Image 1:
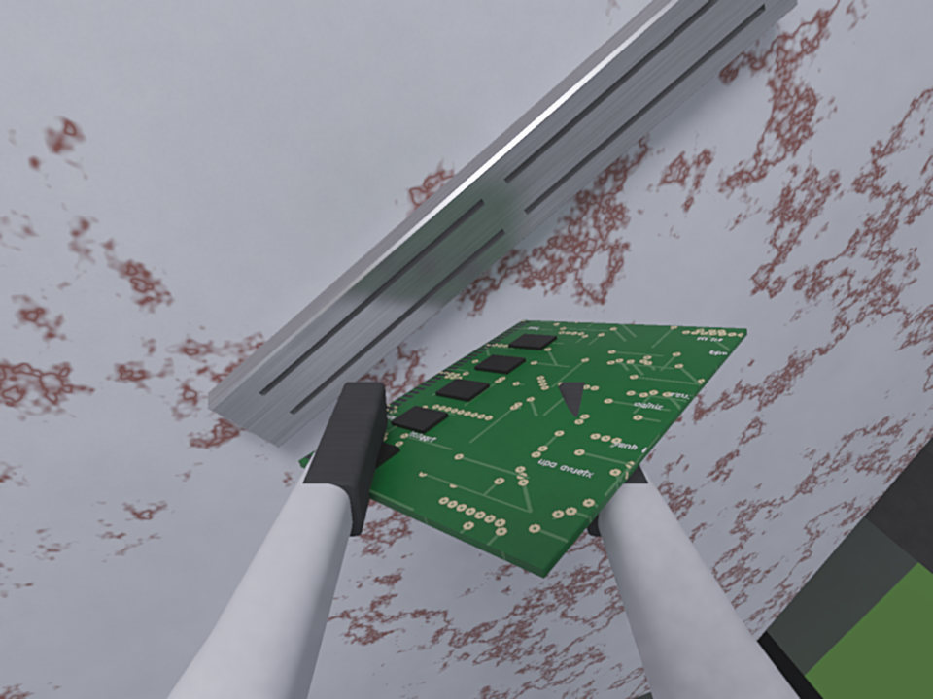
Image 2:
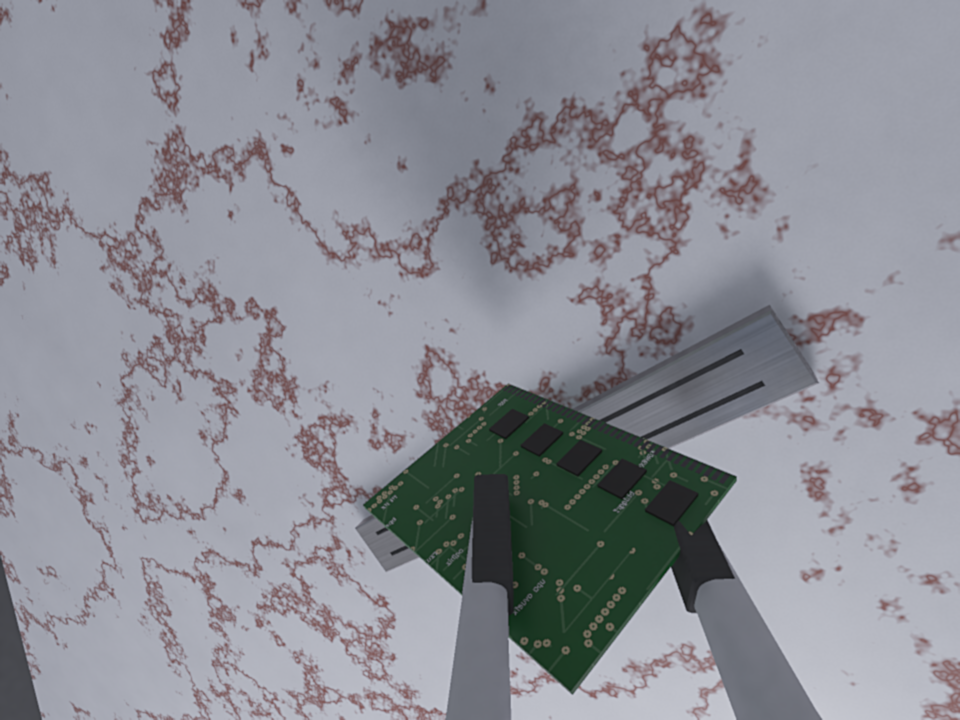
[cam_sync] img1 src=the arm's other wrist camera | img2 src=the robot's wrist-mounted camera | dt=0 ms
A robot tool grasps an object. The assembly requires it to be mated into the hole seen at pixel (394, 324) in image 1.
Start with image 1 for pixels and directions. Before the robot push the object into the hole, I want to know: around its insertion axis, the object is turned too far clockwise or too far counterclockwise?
Too far clockwise
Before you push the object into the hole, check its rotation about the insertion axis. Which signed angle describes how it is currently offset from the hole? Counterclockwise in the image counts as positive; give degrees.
-32.1°
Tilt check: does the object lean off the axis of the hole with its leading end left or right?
Left
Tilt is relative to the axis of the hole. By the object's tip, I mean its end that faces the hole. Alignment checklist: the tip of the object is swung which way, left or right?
left
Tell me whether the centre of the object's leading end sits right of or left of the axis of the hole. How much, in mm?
Right, 1.6 mm
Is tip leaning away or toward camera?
away
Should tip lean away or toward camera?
toward
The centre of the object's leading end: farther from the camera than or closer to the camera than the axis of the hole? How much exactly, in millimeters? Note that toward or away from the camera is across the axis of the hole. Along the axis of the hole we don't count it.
Farther, 5.6 mm
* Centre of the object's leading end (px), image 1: (431, 380)
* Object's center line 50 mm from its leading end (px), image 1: (605, 408)
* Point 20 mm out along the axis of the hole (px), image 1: (415, 364)
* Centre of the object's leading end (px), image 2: (602, 422)
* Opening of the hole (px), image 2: (624, 410)
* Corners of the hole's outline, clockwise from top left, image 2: (531, 453), (736, 351), (739, 356), (534, 458)
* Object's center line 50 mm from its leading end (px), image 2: (482, 541)
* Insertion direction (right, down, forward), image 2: [0.39, -0.31, 0.87]
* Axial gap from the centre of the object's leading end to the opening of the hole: 21.7 mm
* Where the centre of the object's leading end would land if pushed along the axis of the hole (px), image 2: (614, 395)
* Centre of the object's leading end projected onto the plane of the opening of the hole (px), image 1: (407, 336)
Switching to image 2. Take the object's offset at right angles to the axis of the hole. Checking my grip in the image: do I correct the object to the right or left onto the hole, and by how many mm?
Right, 4.6 mm
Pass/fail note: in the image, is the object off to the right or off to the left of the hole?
Off to the left
